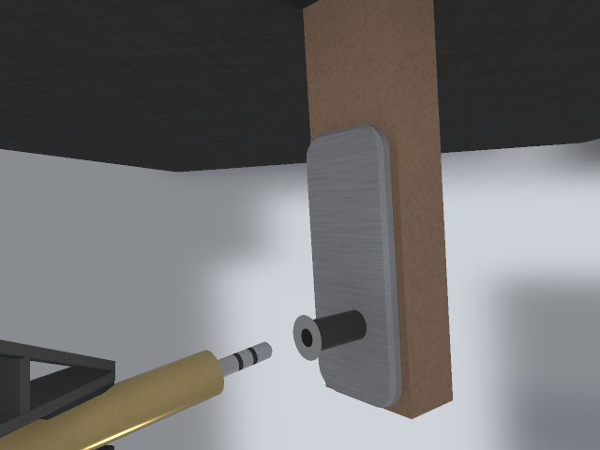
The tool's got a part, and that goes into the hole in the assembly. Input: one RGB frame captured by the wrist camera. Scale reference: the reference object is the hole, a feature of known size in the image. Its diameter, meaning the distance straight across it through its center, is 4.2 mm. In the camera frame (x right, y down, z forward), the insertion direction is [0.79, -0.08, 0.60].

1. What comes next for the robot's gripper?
Tilt the part's rear end 5.9 degrees up in the image, pivoting on its tip. Then push it straight in.

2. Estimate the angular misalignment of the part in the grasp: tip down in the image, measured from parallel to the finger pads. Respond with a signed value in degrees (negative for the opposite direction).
-9.6

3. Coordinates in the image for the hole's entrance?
(306, 337)

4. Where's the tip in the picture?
(268, 349)

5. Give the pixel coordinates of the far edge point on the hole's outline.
(301, 339)

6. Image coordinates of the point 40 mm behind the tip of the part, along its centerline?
(72, 428)

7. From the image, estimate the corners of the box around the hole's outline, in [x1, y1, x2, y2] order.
[301, 328, 312, 347]

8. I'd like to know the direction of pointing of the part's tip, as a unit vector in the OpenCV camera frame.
[0.75, -0.17, 0.64]

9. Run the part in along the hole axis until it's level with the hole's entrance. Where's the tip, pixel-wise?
(306, 338)
